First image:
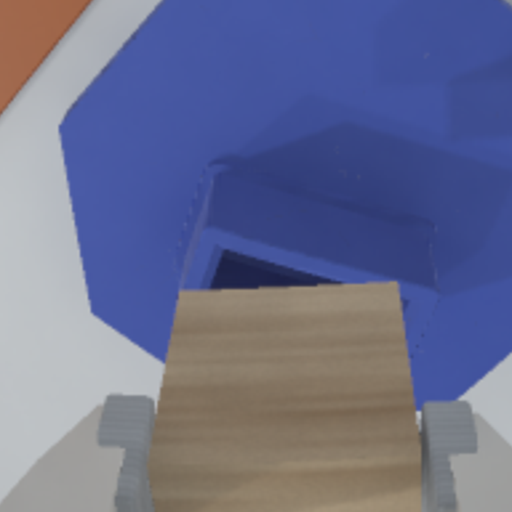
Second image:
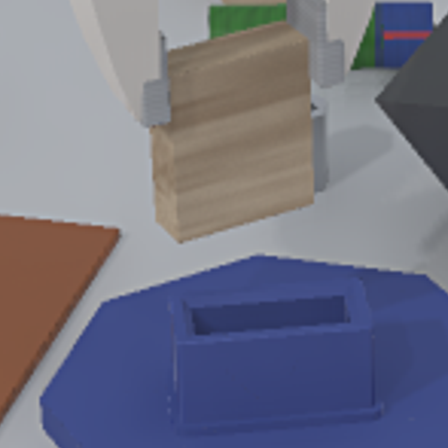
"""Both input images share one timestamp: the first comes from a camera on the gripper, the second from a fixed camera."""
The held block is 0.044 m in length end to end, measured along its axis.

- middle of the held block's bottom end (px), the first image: [290, 317]
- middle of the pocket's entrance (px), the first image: [306, 309]
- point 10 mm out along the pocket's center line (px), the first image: [306, 338]
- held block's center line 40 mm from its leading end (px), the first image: [286, 475]
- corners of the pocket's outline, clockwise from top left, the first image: [222, 253], [410, 306], [385, 360], [202, 310]
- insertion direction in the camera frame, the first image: [0.02, -0.29, 0.96]
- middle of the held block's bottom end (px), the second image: [235, 212]
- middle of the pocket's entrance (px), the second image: [270, 309]
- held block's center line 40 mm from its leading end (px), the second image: [228, 63]
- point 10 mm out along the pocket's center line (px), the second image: [269, 274]
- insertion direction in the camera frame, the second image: [0.03, 0.87, 0.49]
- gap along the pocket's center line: 21.3 mm
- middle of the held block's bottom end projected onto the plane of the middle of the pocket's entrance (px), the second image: [238, 288]
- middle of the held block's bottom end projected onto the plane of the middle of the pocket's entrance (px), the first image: [291, 254]
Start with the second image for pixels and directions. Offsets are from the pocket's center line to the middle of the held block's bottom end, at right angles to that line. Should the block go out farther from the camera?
No
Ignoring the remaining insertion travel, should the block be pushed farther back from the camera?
No.
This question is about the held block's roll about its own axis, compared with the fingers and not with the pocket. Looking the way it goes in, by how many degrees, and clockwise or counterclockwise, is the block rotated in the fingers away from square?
It's rotated 4.6° counterclockwise away from square.
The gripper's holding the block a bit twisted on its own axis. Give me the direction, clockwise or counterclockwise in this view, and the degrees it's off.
Counterclockwise, 4.6°
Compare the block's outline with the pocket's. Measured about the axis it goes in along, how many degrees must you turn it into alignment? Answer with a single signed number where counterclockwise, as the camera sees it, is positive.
-21.9 degrees
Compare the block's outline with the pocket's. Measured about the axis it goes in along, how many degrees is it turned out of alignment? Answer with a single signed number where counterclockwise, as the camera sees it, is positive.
+21.9 degrees
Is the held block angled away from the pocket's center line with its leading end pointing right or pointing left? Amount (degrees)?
right, 0.2°
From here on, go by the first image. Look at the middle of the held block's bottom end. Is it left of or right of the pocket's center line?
left
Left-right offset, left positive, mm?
2.9 mm
